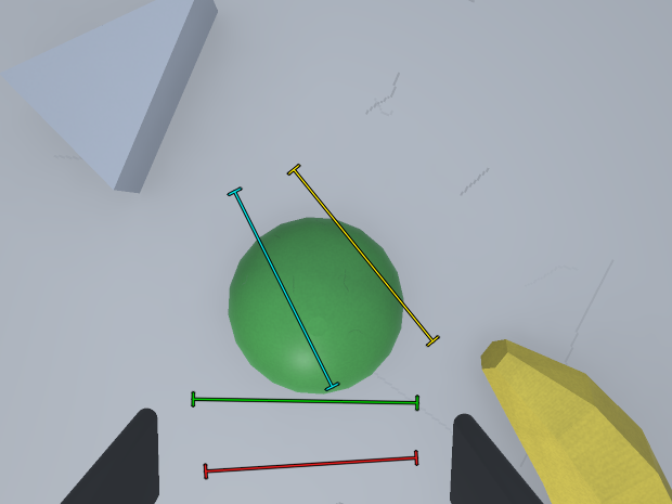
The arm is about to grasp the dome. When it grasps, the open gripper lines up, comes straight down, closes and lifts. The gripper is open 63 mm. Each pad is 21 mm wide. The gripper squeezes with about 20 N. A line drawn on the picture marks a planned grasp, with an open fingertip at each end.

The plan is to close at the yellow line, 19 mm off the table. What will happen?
It slips out of the fingers as they lift.
